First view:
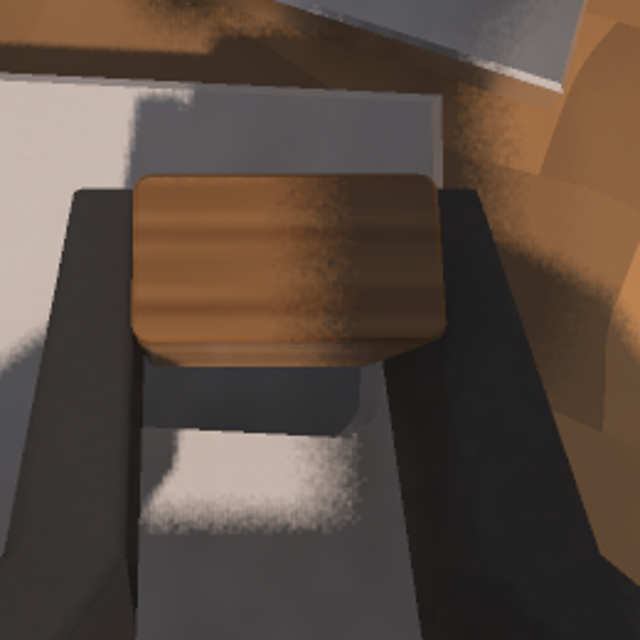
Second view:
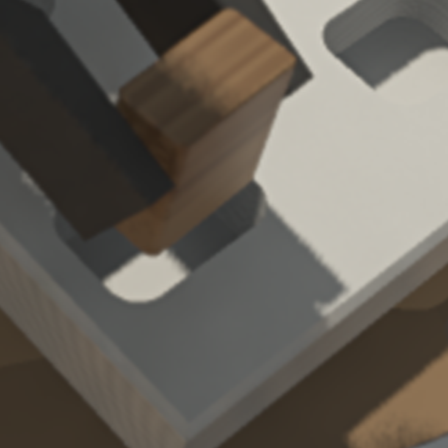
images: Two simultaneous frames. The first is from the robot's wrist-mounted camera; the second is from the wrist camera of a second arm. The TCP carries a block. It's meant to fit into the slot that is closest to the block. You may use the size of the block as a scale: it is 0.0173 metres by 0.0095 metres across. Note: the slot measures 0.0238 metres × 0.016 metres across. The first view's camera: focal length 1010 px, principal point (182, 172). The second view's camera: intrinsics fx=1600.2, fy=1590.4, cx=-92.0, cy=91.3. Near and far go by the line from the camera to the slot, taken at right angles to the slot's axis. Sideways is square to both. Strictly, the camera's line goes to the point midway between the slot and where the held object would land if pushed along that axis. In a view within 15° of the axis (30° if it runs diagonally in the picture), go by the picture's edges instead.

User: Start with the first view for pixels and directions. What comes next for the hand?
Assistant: Turn the block 3 deg clockwise, as seen from its rear end. Then guide it straight in.
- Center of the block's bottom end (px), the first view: (259, 303)
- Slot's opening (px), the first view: (239, 332)
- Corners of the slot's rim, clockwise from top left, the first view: (103, 229), (384, 244), (384, 440), (88, 423)
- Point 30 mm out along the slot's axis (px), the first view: (269, 266)
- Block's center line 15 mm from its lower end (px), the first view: (277, 272)
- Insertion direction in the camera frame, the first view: [0.00, 0.27, 0.96]
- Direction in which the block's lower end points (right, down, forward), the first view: [0.00, 0.25, 0.97]
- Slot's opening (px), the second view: (161, 210)
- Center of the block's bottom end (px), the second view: (174, 190)
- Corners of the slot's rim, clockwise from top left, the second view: (38, 216), (186, 115), (283, 205), (133, 314)
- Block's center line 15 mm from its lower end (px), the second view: (197, 111)
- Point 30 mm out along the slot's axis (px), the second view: (213, 52)
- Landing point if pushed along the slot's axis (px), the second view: (163, 224)
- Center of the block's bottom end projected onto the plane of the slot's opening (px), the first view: (253, 315)
